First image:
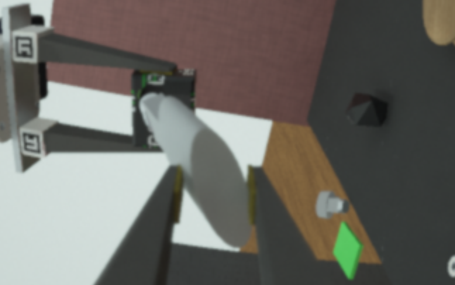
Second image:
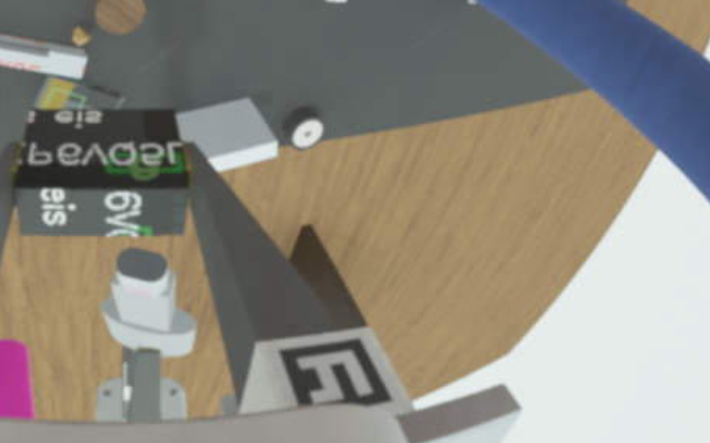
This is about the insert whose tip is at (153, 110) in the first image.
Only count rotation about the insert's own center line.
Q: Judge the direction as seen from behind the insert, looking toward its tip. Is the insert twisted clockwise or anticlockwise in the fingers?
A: Anticlockwise

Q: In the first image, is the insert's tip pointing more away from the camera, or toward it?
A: Away

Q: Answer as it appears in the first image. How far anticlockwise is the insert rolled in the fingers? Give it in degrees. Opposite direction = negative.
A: 18

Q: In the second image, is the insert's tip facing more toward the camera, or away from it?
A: Toward

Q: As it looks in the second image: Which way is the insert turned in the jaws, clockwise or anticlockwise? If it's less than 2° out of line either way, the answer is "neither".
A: Clockwise
